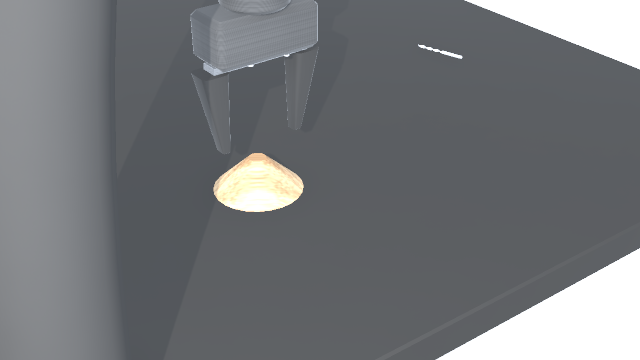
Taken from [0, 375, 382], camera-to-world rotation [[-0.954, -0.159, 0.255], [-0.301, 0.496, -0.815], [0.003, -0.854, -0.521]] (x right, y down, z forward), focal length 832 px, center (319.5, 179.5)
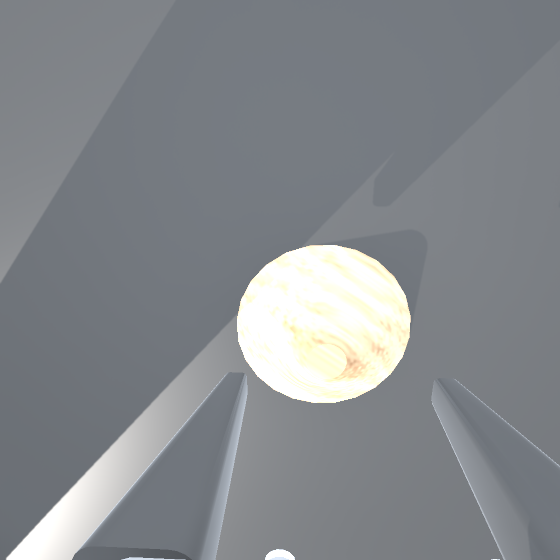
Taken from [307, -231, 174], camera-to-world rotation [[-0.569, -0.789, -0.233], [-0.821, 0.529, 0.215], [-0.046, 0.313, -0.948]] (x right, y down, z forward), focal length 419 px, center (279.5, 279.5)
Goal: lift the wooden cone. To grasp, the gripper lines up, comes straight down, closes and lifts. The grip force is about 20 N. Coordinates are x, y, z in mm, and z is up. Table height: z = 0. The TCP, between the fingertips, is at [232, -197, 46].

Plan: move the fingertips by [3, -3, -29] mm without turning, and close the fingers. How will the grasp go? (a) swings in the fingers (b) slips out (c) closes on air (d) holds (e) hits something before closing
b
